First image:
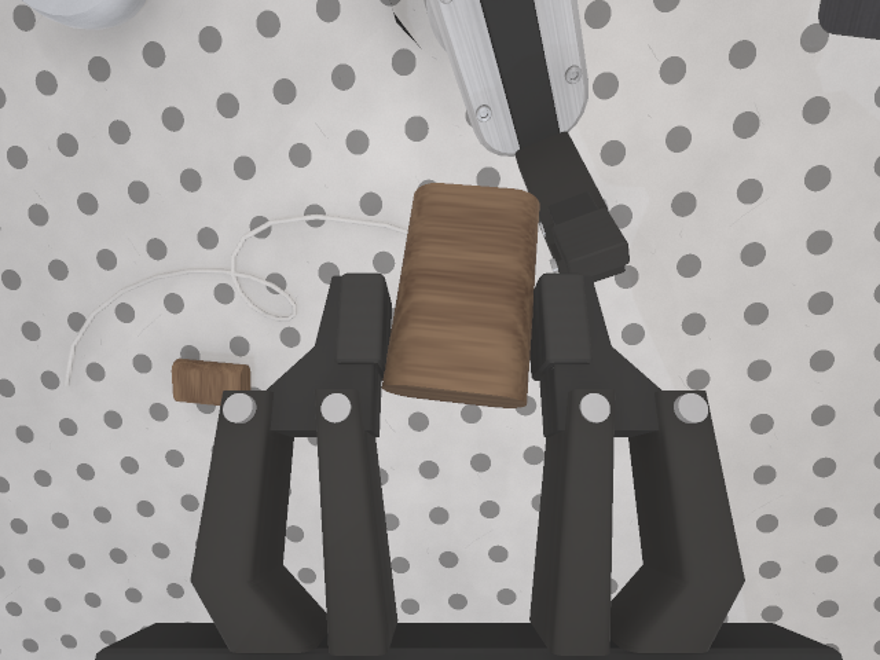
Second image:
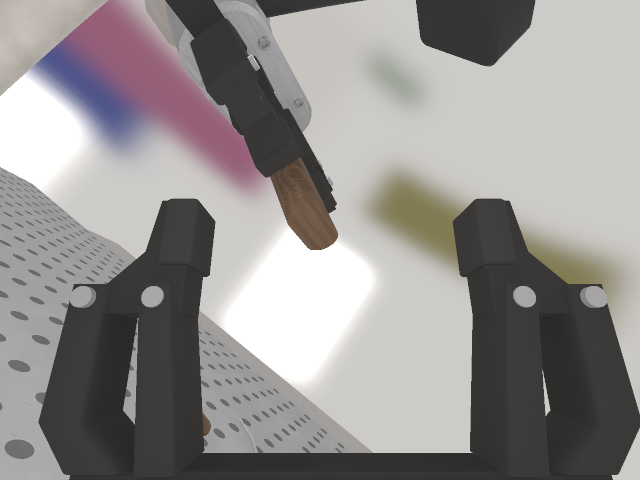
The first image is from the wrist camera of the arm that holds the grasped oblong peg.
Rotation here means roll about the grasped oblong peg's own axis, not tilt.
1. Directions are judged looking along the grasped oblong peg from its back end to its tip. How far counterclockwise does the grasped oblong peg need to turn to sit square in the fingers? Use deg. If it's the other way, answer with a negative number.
-2.6
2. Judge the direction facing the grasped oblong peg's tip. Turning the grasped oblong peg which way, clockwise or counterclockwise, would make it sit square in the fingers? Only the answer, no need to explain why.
Counterclockwise
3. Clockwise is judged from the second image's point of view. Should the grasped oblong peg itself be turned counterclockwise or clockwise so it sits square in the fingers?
Counterclockwise
